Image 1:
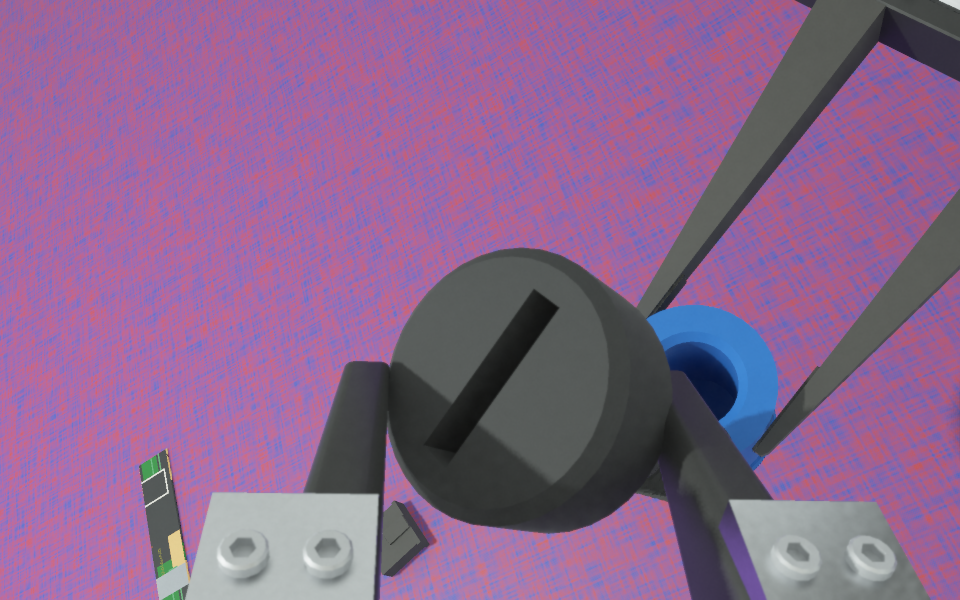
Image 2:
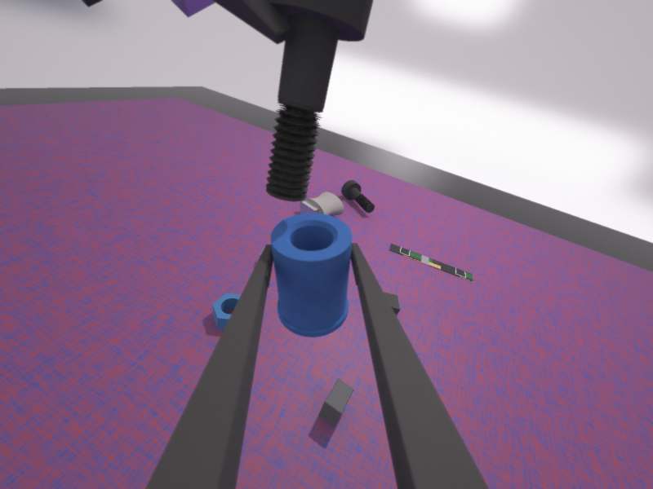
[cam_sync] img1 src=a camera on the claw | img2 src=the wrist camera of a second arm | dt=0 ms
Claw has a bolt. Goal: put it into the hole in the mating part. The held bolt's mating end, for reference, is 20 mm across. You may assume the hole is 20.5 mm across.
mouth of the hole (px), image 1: (692, 382)
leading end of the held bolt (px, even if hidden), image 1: (691, 458)
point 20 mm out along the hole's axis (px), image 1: (688, 363)
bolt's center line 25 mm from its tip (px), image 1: (648, 441)
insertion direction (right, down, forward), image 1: [0.28, 0.29, 0.92]
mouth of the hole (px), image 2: (311, 234)
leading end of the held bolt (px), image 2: (286, 194)
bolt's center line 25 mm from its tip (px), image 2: (295, 139)
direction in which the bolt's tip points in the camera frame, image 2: [-0.22, 0.86, 0.46]
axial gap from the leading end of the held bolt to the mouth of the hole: 1.3 cm
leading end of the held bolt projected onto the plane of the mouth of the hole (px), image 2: (288, 217)
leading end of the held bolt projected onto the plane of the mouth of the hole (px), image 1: (693, 465)

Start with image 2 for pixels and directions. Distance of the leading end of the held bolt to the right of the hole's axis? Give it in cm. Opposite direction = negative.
-1.1

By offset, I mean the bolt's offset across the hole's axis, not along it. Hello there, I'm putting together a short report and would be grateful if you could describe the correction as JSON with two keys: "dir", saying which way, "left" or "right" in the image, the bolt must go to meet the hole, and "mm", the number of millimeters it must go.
{"dir": "right", "mm": 11}

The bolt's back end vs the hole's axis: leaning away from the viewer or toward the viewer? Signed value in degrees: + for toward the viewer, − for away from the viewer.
-8.7

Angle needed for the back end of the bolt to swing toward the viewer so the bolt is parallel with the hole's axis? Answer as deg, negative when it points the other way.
8.7

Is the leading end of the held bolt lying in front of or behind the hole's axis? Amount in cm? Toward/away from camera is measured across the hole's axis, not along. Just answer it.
1.6 cm behind

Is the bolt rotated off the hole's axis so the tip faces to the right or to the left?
left

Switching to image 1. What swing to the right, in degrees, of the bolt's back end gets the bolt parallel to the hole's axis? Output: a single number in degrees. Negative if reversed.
15.5

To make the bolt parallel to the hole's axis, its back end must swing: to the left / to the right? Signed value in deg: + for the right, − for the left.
15.5
